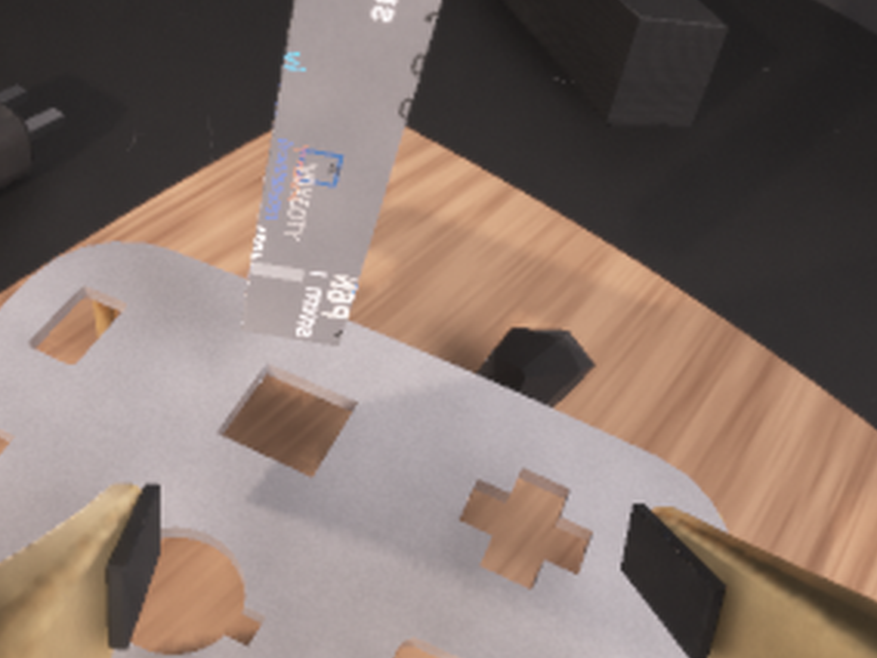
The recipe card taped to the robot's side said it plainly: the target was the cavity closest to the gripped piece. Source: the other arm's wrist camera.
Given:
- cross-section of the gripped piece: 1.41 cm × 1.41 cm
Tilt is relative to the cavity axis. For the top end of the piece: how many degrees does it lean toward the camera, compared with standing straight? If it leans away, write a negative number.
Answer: +2°
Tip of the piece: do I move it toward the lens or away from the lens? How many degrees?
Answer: Toward the lens, 2°
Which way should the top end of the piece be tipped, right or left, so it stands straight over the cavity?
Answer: It should be tipped left.
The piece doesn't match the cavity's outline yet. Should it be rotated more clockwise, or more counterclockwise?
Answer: It should be rotated more clockwise.
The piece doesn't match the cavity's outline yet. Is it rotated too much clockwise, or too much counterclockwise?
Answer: It's rotated too much counterclockwise.
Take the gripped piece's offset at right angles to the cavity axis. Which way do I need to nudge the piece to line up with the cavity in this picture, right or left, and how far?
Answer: Right, 1 mm
